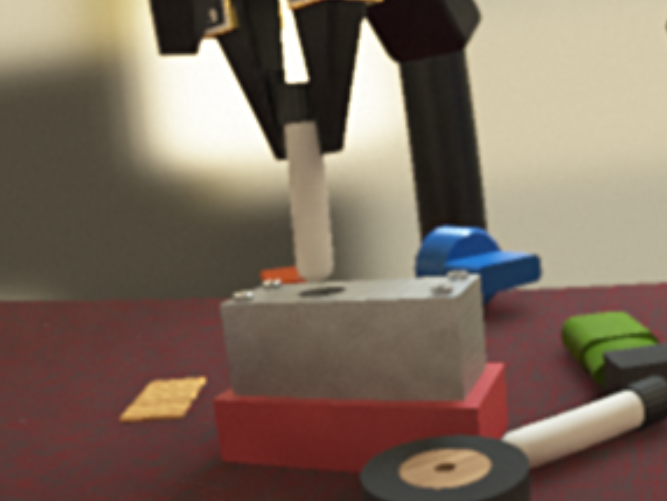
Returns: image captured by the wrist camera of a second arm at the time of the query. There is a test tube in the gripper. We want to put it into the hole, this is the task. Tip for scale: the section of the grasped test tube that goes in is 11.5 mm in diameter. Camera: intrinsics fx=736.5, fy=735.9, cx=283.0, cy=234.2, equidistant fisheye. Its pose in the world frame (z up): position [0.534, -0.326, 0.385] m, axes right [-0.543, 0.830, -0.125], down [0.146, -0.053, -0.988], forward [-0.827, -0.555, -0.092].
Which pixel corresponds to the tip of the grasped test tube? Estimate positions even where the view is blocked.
(316, 282)
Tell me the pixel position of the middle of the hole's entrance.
(322, 291)
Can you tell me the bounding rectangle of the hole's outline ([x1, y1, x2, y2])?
[297, 286, 346, 297]
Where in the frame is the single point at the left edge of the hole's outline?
(297, 294)
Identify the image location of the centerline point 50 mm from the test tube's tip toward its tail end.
(302, 122)
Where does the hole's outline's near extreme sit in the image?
(322, 296)
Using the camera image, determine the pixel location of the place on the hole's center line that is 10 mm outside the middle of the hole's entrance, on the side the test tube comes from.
(318, 260)
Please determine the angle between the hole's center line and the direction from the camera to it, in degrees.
80 deg
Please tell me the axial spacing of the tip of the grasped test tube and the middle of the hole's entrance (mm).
3 mm
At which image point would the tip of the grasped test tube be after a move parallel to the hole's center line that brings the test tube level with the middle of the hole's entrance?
(317, 291)
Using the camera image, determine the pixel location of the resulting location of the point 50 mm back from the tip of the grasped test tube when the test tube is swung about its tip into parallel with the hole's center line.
(296, 122)
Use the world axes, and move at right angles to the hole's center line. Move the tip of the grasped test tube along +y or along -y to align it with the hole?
+y
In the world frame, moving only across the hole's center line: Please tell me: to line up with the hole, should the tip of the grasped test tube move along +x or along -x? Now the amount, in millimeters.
+x, 1 mm
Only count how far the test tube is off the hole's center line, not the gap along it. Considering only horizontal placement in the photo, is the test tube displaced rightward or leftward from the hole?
It's displaced leftward.
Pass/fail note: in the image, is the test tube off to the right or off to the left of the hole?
Off to the left
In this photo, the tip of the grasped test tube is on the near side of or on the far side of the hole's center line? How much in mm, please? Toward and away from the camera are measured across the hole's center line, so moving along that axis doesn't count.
Can't tell exactly from this view: probably between 8 mm to the near side and 10 mm to the far side. I'd look again from closer, or from another side.
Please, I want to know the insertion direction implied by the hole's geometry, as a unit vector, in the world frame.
[0.00, 0.00, -1.00]
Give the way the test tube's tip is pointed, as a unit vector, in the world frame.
[0.05, -0.01, -1.00]
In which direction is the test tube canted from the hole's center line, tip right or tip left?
Left
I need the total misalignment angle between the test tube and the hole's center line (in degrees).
3 deg
